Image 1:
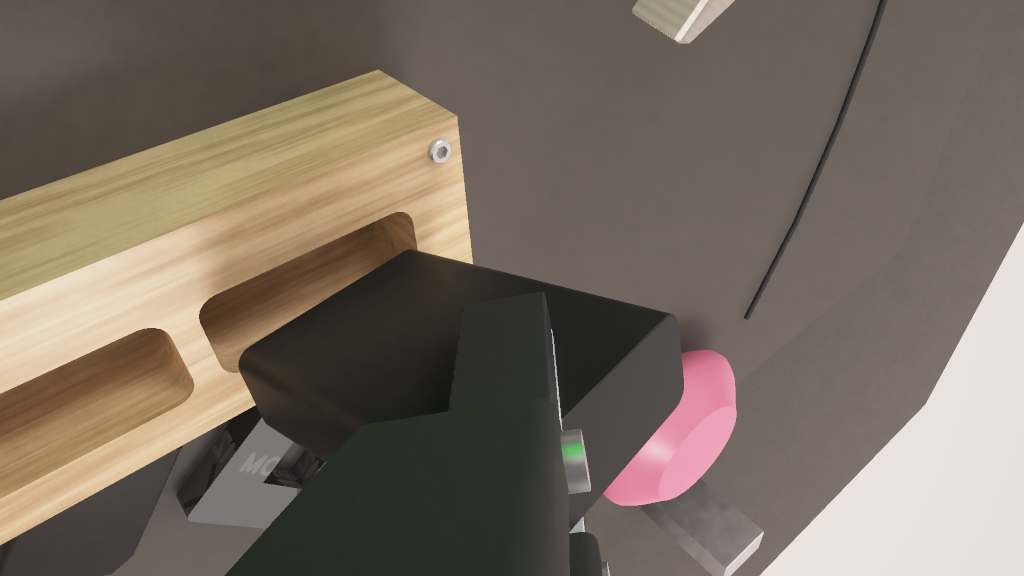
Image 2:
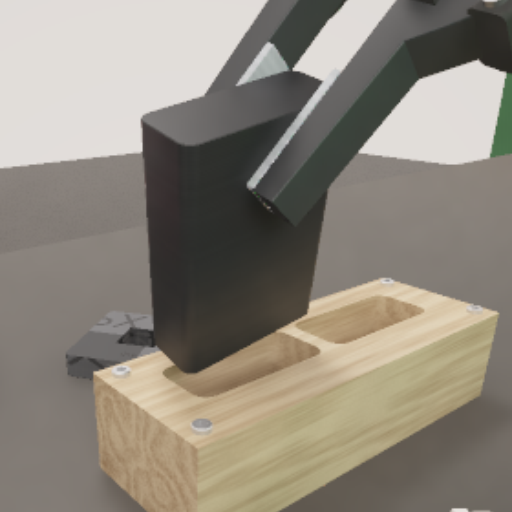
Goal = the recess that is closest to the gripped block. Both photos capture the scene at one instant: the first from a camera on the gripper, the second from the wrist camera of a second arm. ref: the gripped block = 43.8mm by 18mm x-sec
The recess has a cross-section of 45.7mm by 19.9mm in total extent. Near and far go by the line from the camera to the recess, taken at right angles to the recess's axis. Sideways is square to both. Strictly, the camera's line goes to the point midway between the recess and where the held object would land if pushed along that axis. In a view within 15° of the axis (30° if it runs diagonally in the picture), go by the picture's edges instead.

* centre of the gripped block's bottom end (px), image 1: [347, 332]
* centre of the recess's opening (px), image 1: [321, 290]
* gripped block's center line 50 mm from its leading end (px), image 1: [540, 411]
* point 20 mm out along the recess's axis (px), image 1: [371, 344]
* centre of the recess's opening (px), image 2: [244, 361]
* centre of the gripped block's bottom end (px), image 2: [233, 325]
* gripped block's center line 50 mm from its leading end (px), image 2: [242, 156]
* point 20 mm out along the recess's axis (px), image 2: [247, 293]
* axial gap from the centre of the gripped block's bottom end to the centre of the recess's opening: 8.9 mm
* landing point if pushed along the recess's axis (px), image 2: [232, 354]
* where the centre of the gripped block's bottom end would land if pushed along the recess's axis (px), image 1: [326, 309]
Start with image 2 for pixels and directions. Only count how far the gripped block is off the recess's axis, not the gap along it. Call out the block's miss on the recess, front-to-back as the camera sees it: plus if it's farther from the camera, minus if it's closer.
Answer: +3.9 mm
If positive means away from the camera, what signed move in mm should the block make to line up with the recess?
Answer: -3.9 mm
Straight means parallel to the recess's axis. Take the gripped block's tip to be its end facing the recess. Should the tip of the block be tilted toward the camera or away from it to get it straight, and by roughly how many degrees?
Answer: Toward the camera, 18°
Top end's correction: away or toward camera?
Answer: away
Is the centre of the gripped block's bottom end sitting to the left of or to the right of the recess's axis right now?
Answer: left
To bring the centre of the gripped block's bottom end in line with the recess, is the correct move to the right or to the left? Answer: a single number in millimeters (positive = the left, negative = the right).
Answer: -3.5
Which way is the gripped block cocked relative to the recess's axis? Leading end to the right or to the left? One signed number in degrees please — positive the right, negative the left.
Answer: -1
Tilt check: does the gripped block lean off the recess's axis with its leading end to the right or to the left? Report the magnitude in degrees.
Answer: left, 1°
